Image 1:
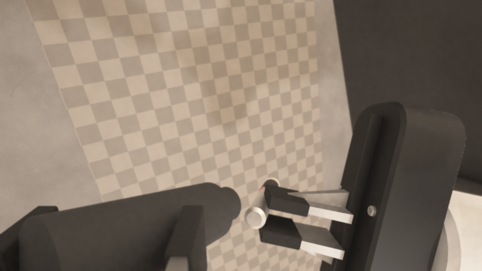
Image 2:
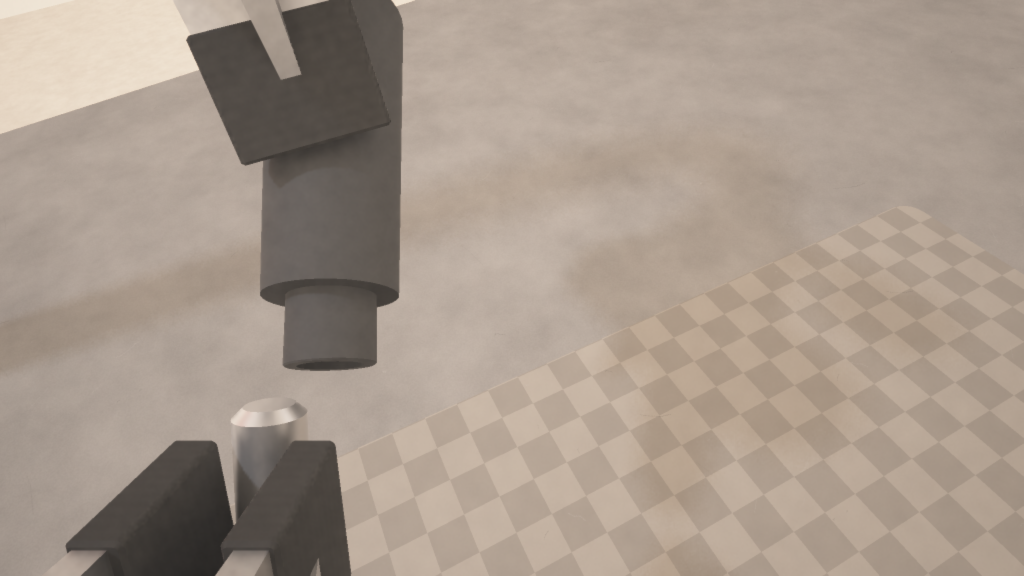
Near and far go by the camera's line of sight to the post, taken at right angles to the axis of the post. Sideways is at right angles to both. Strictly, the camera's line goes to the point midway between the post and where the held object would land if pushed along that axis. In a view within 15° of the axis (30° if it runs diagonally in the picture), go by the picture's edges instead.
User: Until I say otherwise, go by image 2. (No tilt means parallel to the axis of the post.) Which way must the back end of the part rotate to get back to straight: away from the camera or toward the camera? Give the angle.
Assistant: Toward the camera, 19.7°

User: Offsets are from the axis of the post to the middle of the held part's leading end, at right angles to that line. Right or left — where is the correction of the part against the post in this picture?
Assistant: Left

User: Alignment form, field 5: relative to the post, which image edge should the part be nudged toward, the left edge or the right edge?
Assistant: Left edge

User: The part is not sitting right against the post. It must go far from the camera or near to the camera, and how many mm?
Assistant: Near to the camera, by 11.3 mm.

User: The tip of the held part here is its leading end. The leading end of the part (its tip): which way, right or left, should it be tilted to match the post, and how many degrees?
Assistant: Right, 3.8°
